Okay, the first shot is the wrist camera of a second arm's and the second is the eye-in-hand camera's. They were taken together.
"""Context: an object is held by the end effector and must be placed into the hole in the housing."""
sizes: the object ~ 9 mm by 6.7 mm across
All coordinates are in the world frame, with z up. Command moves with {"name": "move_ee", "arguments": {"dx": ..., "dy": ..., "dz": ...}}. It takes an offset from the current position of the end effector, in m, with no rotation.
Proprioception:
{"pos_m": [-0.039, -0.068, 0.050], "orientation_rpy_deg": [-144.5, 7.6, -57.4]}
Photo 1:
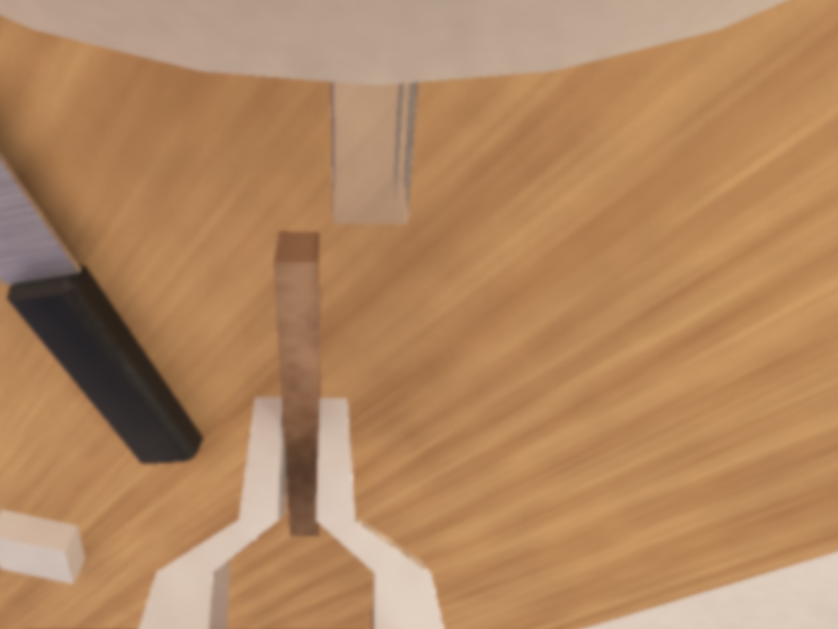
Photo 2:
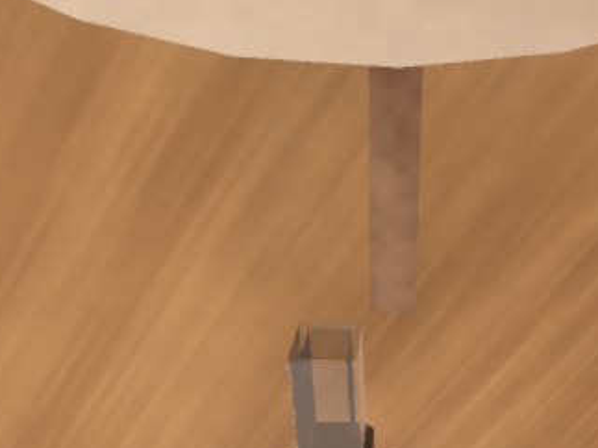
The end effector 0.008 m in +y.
{"name": "move_ee", "arguments": {"dx": 0.000, "dy": 0.008, "dz": 0.000}}
